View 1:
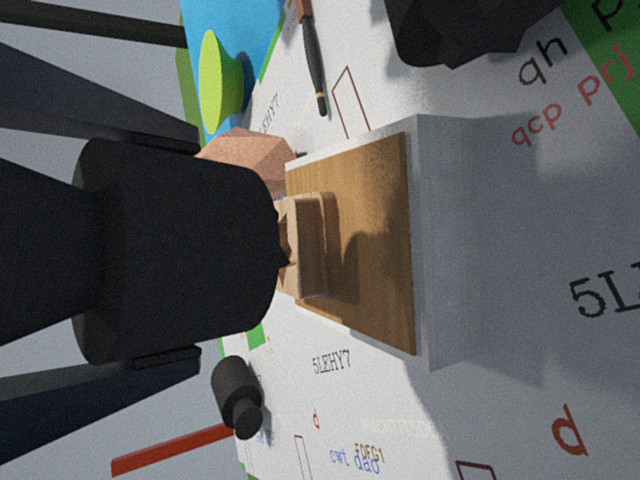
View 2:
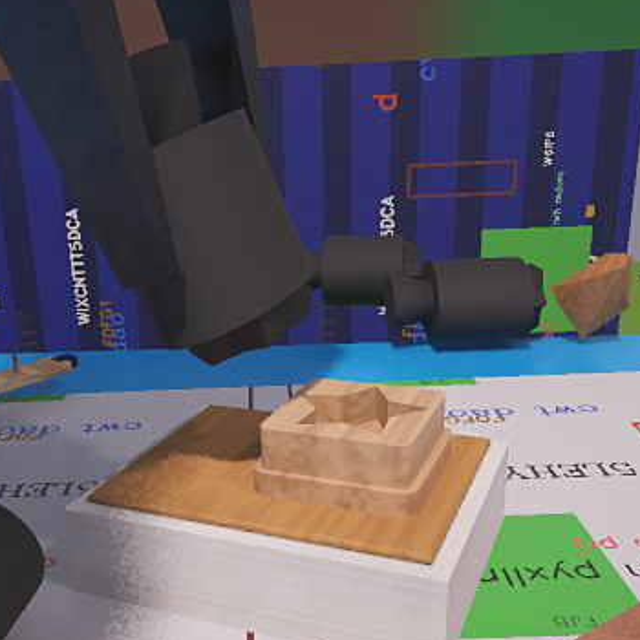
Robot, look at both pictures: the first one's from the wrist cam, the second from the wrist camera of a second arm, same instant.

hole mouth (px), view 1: (279, 247)
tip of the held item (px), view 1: (262, 248)
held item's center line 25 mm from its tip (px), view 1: (187, 249)
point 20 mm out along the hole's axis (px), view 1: (227, 253)
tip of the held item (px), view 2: (256, 340)
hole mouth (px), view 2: (356, 408)
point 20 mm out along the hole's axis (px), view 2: (356, 323)
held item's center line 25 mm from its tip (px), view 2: (210, 239)
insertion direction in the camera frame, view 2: [0.05, 0.93, 0.36]
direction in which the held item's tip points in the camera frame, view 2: [0.42, 0.87, 0.28]
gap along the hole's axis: 15.0 mm
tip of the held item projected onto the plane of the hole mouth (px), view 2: (259, 401)
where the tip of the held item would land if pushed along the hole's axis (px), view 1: (305, 243)
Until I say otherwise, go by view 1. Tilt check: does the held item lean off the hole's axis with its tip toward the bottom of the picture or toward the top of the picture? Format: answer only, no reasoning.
down
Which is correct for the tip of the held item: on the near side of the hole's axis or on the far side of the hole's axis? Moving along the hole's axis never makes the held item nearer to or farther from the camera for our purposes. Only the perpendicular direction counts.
near side
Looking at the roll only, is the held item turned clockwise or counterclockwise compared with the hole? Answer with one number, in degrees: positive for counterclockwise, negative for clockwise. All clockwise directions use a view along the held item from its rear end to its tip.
+2
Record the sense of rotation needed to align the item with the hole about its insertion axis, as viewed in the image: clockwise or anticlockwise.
clockwise
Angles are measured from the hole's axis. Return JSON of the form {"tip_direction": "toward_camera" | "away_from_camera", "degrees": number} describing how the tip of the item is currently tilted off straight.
{"tip_direction": "away_from_camera", "degrees": 22}
